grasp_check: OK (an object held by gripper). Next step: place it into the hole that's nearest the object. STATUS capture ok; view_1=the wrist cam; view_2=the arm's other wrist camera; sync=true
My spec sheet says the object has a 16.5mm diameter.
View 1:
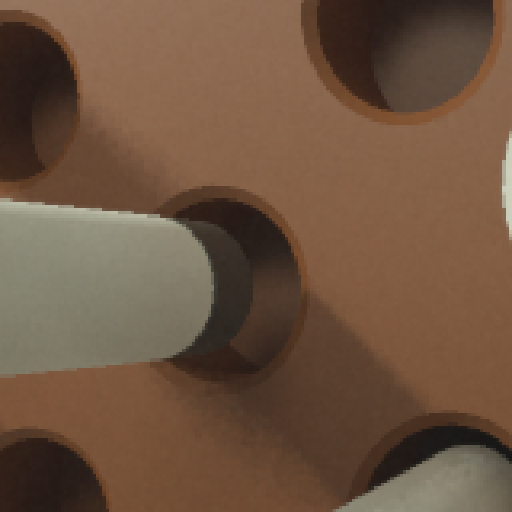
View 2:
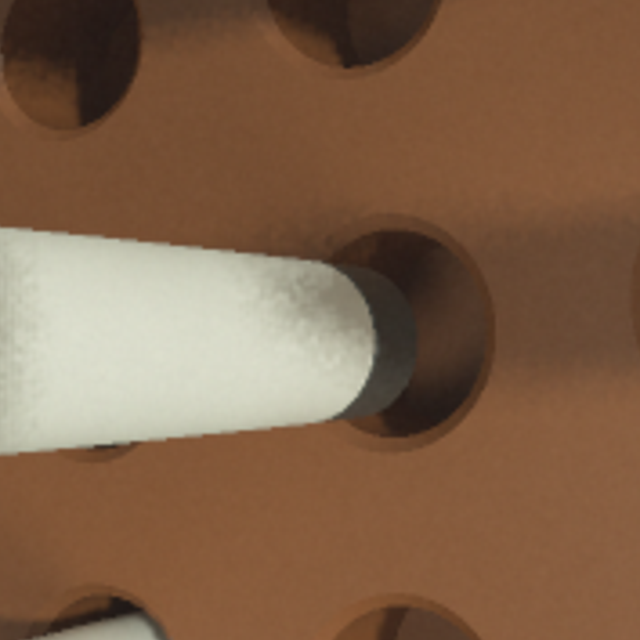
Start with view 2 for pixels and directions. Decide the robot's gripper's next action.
It's lined up and straight, so push it straight in.
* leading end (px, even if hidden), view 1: [196, 288]
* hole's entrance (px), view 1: [213, 290]
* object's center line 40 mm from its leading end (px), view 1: [30, 288]
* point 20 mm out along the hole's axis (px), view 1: [147, 290]
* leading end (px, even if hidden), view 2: [353, 342]
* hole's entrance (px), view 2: [386, 333]
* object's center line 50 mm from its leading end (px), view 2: [102, 341]
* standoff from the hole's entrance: 8 mm
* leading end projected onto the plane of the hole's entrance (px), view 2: [382, 342]
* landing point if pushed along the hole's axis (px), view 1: [221, 288]
